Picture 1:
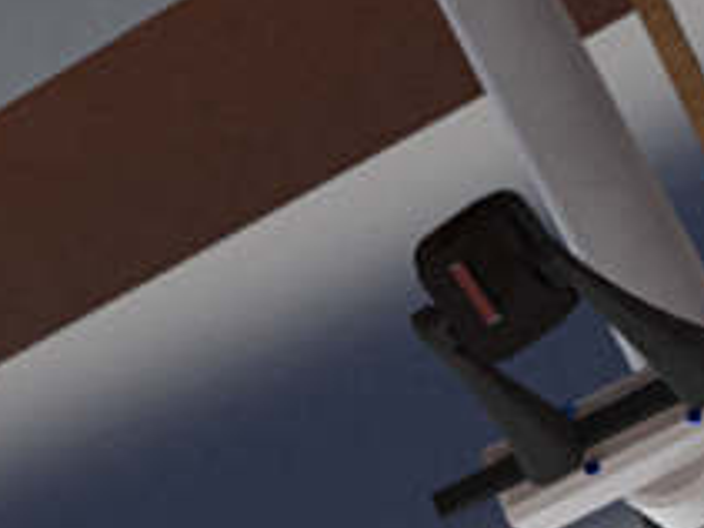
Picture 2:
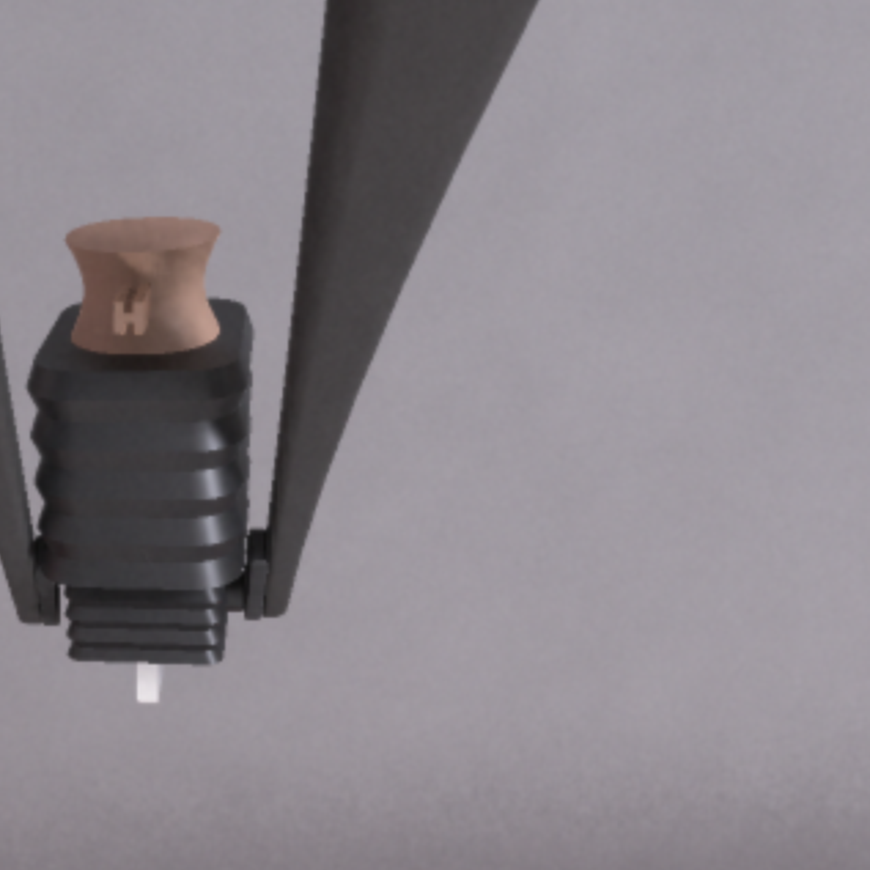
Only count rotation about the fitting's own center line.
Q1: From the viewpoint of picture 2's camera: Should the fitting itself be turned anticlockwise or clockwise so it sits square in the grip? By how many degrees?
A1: anticlockwise, 6.5 degrees
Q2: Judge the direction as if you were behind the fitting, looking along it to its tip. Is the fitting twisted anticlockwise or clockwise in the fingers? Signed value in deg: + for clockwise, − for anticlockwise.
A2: 6.5
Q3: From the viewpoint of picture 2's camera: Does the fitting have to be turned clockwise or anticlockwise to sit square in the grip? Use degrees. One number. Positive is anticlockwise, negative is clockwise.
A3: 6.5
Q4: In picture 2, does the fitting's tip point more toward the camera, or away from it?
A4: away
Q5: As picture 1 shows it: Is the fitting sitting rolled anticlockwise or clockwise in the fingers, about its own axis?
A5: anticlockwise
